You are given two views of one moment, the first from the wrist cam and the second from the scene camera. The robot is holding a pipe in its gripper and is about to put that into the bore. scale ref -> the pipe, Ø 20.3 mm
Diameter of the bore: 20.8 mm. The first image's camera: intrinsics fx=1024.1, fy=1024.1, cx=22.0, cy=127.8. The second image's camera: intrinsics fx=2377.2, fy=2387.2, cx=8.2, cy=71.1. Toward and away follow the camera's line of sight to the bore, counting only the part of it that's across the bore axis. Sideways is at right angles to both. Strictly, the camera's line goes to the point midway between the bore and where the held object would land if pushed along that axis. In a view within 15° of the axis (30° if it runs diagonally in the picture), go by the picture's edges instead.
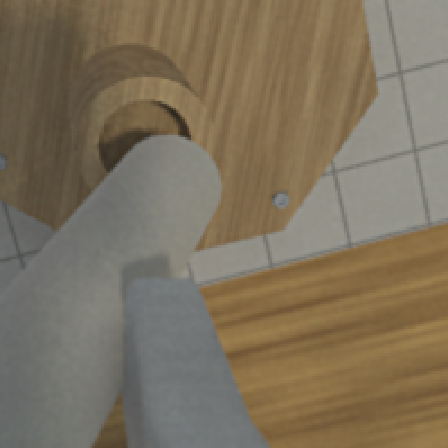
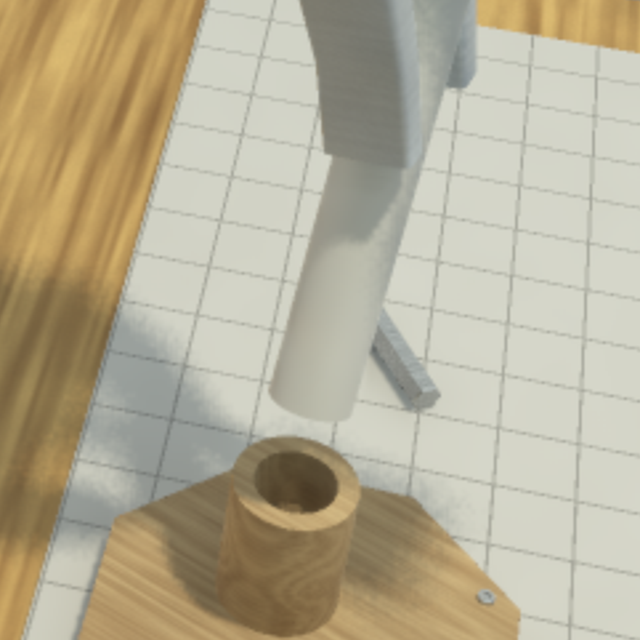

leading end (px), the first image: [169, 184]
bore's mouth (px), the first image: [144, 145]
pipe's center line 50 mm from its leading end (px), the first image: [99, 285]
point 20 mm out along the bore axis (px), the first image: [156, 172]
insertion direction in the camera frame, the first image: [0.00, -0.27, 0.96]
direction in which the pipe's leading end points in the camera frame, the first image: [0.34, -0.26, 0.90]
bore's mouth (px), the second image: [295, 482]
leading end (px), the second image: [310, 401]
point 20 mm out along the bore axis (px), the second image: [306, 423]
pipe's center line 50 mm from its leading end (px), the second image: [364, 207]
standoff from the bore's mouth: 28.6 mm
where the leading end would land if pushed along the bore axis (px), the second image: [294, 486]
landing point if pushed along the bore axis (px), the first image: [151, 143]

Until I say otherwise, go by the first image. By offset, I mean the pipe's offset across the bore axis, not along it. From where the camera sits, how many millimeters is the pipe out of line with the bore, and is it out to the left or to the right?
1.5 mm, to the right

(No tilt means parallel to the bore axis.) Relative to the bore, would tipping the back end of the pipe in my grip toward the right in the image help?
Yes

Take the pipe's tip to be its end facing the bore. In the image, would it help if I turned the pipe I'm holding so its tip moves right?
No

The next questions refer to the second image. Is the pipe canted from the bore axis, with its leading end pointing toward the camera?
yes

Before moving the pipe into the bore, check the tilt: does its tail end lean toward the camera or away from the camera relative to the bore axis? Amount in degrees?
away, 19°
